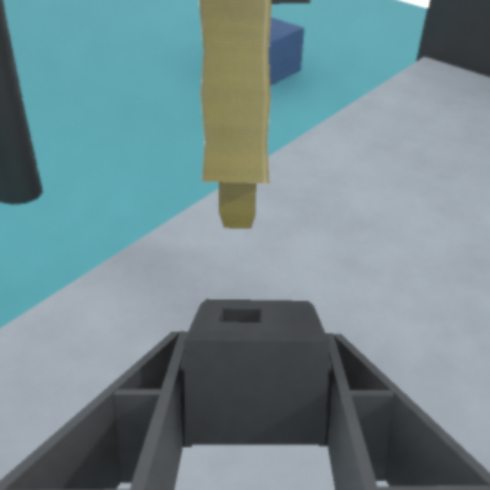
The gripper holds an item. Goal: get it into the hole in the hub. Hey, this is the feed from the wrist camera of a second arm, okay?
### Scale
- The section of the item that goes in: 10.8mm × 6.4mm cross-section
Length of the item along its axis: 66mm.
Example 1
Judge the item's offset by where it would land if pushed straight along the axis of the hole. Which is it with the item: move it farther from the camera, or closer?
Move it closer to the camera, 2.0 mm.

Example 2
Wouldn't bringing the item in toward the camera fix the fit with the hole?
Yes
